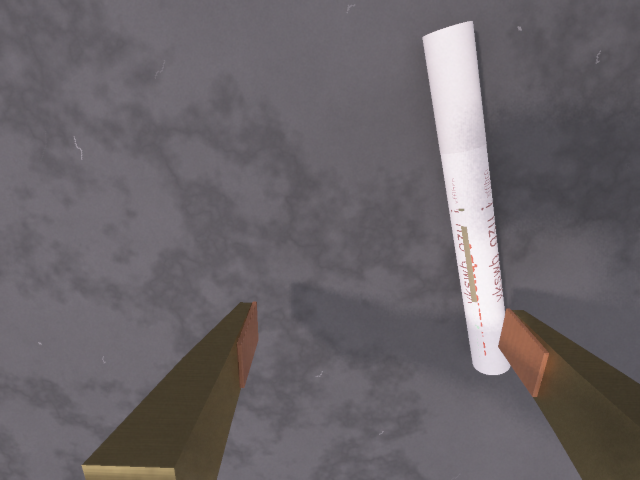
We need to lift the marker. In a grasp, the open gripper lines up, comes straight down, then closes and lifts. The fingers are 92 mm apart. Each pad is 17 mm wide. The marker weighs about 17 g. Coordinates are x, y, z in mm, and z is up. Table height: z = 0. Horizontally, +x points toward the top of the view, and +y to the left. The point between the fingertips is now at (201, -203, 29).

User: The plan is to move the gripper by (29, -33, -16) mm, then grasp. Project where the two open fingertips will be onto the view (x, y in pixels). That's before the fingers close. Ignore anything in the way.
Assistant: (344, 236) and (581, 242)

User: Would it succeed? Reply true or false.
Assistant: false

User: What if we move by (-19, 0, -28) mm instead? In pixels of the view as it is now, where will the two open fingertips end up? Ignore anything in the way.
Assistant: (270, 322) and (468, 328)

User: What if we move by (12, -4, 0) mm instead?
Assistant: (266, 292) and (517, 299)

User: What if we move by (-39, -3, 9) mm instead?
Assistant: (266, 420) and (501, 427)

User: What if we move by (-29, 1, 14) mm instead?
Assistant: (252, 409) and (502, 417)

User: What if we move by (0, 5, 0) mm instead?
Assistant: (244, 320) and (487, 327)

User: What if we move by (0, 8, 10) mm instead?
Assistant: (230, 336) and (491, 344)
